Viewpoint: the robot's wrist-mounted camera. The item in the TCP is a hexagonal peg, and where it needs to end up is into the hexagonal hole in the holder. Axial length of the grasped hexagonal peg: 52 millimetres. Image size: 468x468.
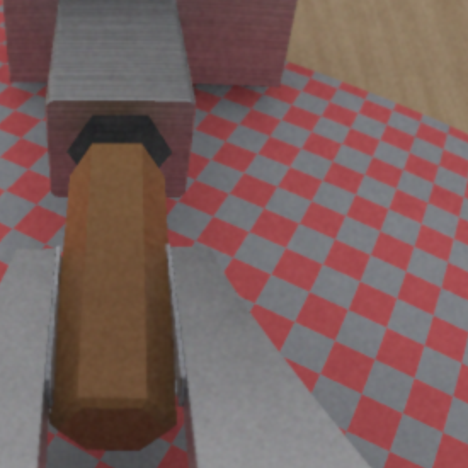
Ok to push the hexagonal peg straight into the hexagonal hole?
Yes. It's lined up and straight, so push it straight in.
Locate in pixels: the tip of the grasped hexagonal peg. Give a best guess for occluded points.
(117,172)
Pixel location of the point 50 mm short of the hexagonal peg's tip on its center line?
(113,420)
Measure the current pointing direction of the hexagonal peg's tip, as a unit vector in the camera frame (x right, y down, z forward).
[0.00, -0.78, 0.63]
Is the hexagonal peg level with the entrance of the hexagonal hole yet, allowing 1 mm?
no
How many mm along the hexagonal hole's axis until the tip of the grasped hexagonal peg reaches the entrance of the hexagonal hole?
5.1 mm
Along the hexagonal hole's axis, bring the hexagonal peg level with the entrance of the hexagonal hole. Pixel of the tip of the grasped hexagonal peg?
(116,155)
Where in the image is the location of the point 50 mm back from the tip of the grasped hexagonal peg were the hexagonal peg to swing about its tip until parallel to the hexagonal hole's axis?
(123,419)
